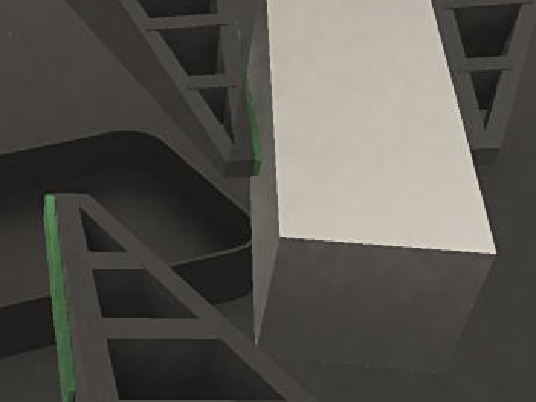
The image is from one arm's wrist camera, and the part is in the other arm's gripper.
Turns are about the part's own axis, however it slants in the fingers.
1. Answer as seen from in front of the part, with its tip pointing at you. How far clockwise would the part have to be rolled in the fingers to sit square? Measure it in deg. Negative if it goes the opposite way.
-3
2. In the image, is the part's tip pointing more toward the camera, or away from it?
toward
